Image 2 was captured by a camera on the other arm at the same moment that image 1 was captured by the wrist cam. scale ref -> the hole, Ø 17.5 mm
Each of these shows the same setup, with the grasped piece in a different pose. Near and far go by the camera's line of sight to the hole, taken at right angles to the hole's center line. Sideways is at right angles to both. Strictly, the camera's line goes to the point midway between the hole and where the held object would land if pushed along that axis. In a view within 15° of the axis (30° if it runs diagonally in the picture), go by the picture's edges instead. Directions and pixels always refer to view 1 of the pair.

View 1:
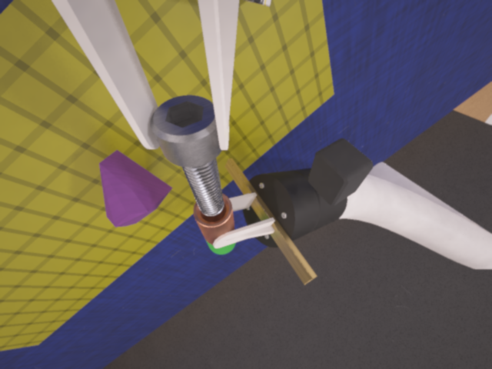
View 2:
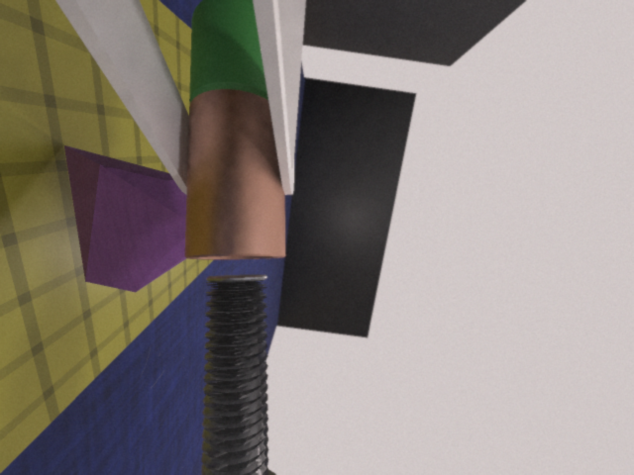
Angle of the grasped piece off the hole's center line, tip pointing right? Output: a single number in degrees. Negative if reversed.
0
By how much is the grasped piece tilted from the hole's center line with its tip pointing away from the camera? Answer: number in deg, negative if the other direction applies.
0
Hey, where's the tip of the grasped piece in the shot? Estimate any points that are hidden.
(211, 205)

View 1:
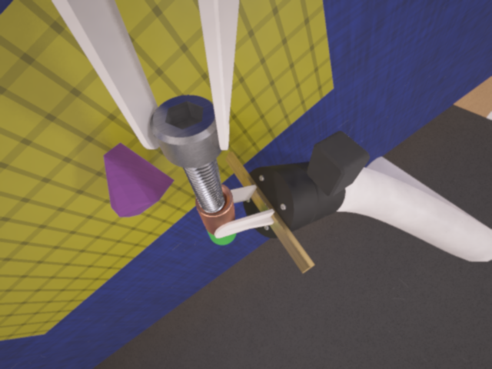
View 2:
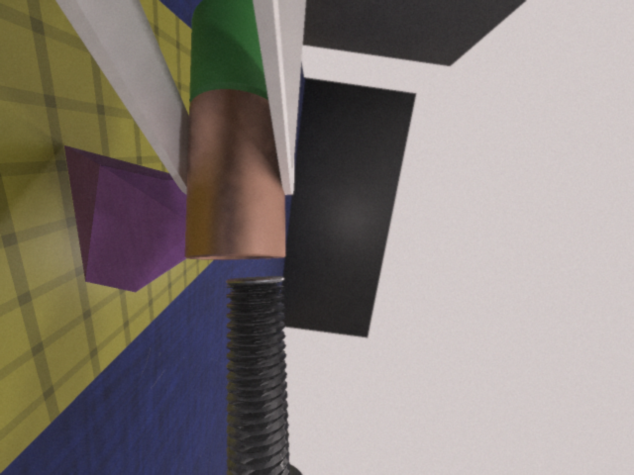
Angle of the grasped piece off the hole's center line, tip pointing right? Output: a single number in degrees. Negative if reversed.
0
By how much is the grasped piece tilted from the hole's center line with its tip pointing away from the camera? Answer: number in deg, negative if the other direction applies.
+1
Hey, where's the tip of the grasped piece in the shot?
(212, 201)

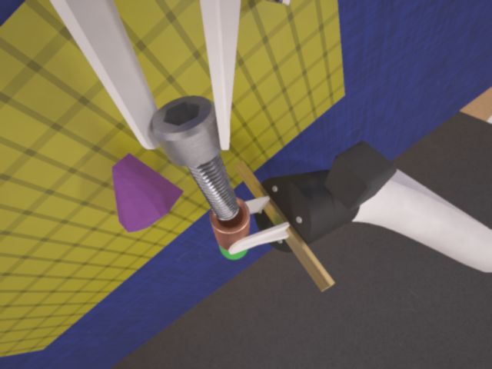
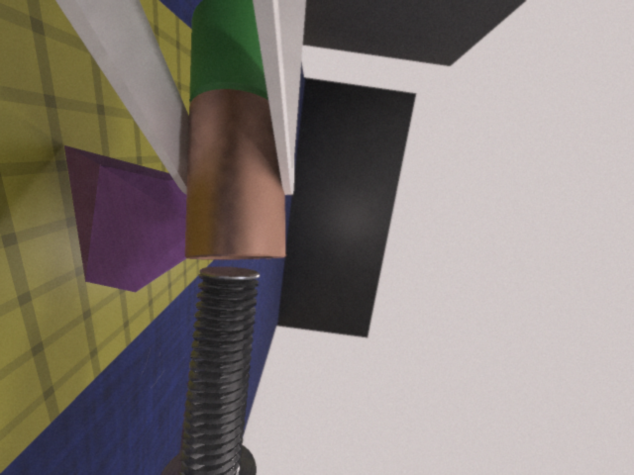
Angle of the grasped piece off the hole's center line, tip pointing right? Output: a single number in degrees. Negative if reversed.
+8
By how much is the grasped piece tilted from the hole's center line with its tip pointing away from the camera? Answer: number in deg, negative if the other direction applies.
-5
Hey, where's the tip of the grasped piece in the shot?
(226, 209)

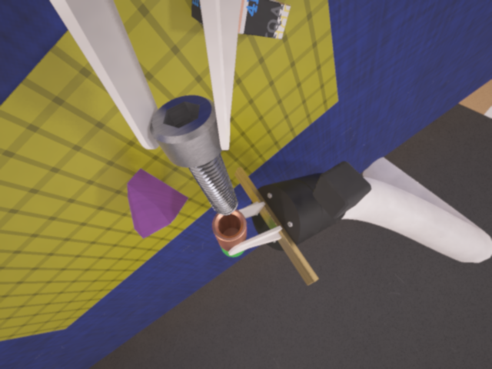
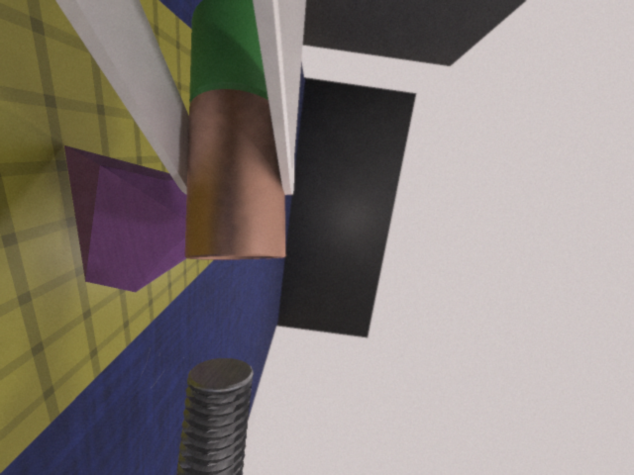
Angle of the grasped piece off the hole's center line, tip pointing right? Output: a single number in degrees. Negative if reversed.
+7
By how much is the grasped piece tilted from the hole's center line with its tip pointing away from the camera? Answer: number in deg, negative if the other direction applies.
-6
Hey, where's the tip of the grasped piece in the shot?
(225, 204)

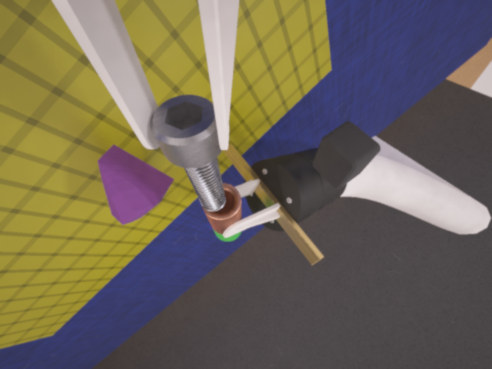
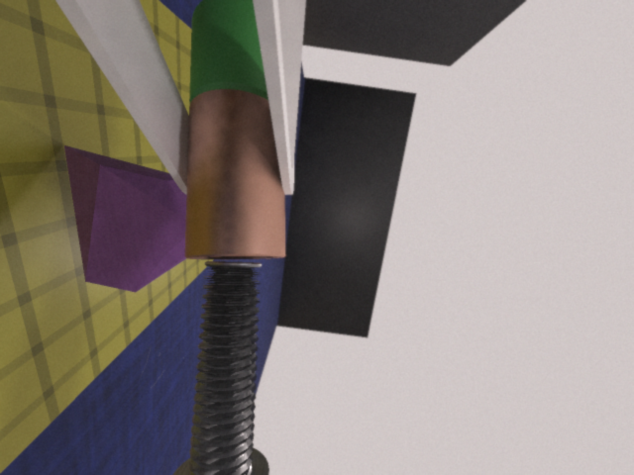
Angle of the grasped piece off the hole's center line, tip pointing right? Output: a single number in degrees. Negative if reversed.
0
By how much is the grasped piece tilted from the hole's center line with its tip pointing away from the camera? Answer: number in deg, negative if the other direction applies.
-3
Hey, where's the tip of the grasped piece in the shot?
(213, 200)

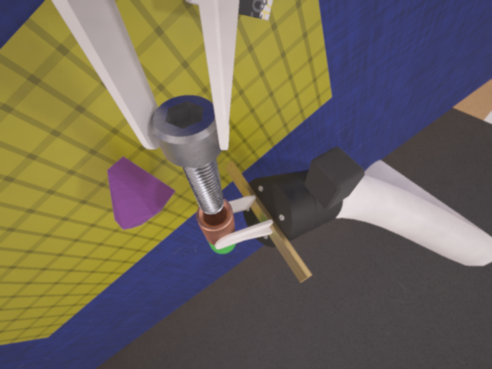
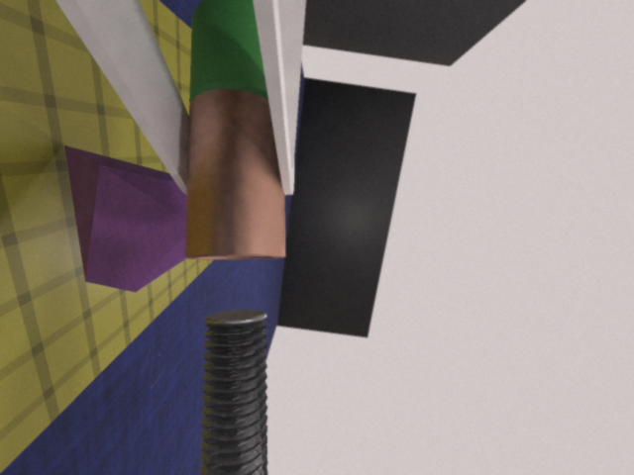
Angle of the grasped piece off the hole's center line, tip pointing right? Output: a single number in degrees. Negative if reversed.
0
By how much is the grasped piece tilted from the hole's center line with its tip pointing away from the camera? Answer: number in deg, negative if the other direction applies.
0
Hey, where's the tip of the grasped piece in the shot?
(211, 203)
